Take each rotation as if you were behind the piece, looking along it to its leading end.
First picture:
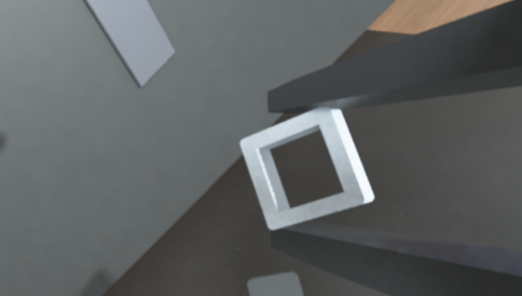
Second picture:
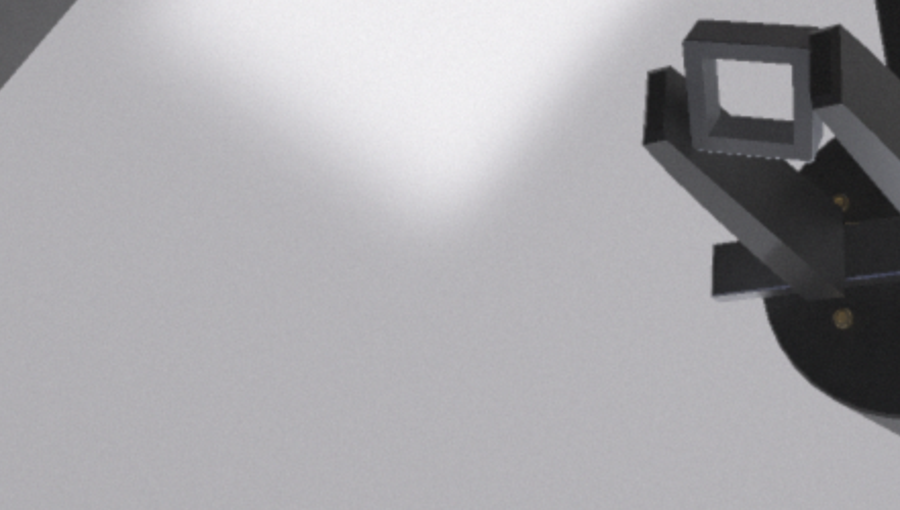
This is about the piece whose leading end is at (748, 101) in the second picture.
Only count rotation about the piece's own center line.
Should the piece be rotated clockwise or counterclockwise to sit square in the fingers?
Clockwise

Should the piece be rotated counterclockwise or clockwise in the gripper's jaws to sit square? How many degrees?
Clockwise, 19 degrees
